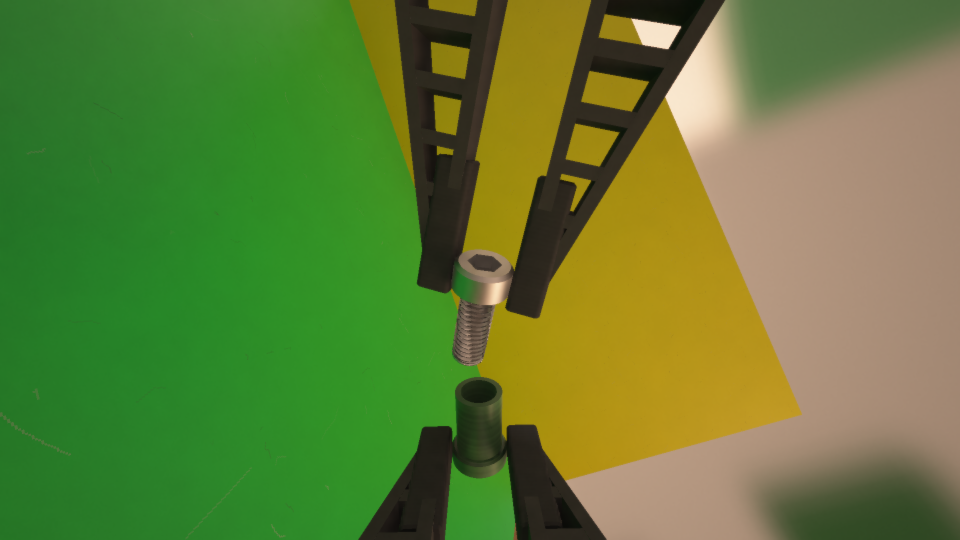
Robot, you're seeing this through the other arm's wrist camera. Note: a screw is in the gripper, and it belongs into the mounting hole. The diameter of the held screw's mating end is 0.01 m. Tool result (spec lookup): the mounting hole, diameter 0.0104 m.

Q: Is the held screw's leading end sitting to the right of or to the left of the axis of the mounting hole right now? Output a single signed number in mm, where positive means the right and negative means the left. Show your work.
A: Leading end at (467, 354), mounting hole at (478, 391)
Gap along the axis ≈ 6.9 mm
Pushed straight in, it lands at (468, 374)
Its miss has a component of 10.0 px to the left
Scale that way ≈ 3.39 px/mm
Offset = 10.0 / 3.39 = 2.9 mm
=> -2.9
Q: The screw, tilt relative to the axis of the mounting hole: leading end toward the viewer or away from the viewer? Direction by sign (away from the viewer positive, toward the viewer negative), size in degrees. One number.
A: +13
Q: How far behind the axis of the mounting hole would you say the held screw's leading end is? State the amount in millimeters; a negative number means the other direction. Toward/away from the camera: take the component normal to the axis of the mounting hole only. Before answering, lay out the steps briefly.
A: Leading end at (467, 354), mounting hole at (478, 391)
Gap along the axis ≈ 6.9 mm
Pushed straight in, it lands at (468, 374)
Its miss has a component of 17.2 px away from the viewer
Scale that way ≈ 2.07 px/mm
Offset = 17.2 / 2.07 = 8.3 mm
=> +8.3
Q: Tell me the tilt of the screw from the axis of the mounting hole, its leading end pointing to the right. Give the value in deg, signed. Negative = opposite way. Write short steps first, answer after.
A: Leading end at (467, 354)
30 mm back along its center line: (483, 270)
If it were straight, that would be at (465, 258)
The difference has a component of 17.6 px to the right
At about 3.76 px/mm, that's 17.6 / 3.76 = 4.7 mm
Its tail end leans asin(4.7 / 30) = 9° that way, so its leading end points to the left
=> -9
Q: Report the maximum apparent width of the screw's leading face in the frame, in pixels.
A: 32
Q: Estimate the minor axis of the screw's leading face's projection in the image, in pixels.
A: 23
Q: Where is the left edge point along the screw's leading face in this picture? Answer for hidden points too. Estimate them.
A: (451, 353)
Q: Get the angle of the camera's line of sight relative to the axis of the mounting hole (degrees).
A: 53
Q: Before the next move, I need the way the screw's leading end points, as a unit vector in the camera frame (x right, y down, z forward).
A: [-0.15, 0.84, 0.52]
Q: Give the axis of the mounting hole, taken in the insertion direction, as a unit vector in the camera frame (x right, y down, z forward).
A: [0.01, 0.95, 0.32]
